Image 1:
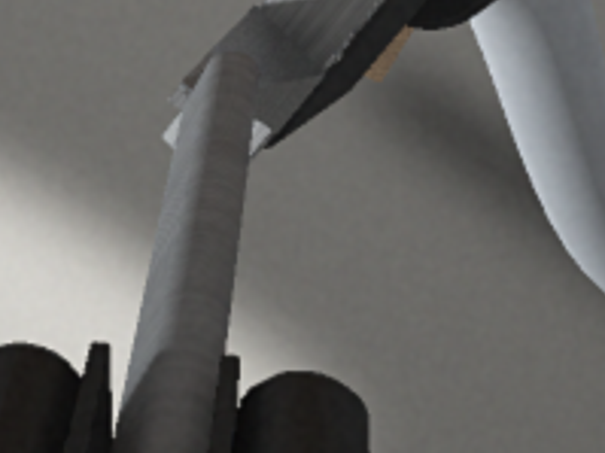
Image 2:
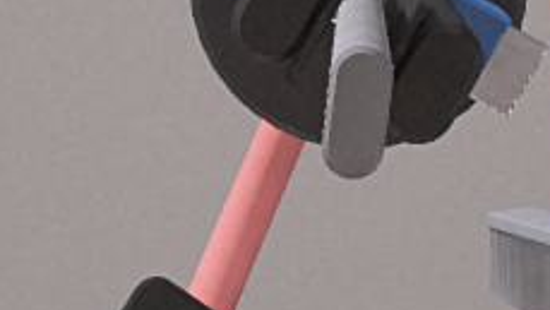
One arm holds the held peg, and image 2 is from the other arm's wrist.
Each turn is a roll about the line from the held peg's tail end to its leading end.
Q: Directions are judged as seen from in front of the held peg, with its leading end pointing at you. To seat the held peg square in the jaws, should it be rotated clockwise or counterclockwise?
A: Clockwise
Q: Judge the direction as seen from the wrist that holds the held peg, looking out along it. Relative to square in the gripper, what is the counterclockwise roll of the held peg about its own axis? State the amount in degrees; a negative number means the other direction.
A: -22
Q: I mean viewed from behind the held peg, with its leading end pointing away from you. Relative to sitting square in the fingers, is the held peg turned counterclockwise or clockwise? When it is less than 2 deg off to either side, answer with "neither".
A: Clockwise
